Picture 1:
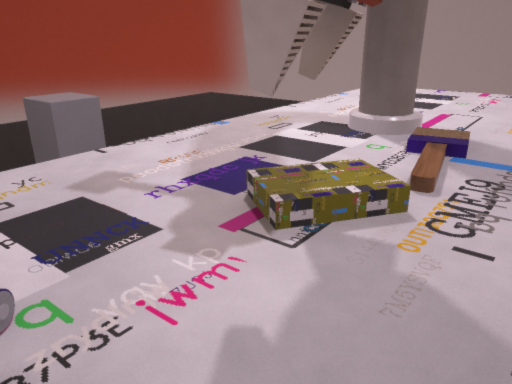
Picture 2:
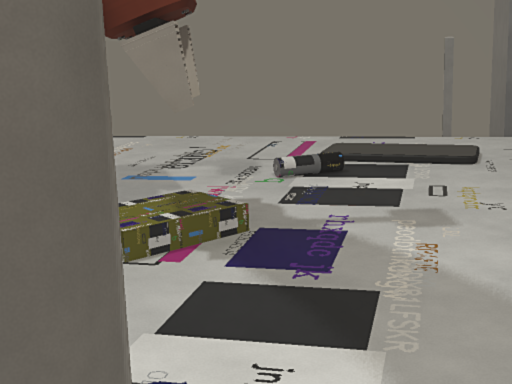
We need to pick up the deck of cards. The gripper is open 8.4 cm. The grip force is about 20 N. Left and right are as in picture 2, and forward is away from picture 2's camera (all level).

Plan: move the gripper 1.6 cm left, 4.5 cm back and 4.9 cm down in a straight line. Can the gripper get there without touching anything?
Yes
